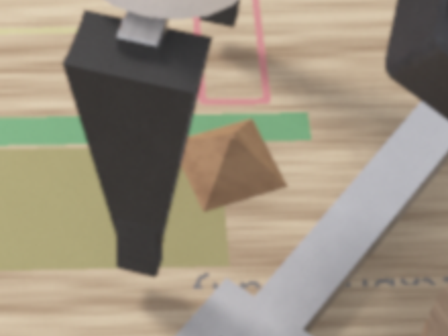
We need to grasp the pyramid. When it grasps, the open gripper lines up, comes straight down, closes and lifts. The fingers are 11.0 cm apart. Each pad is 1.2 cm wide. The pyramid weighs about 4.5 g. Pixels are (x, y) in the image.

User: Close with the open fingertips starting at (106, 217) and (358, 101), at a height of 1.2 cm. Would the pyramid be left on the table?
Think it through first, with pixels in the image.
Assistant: Way in: clear.
The fingers overlap it by 0.6 cm from their tips.
They meet a corner or a slope.
That's too steep for friction to hold.
Answer: Yes
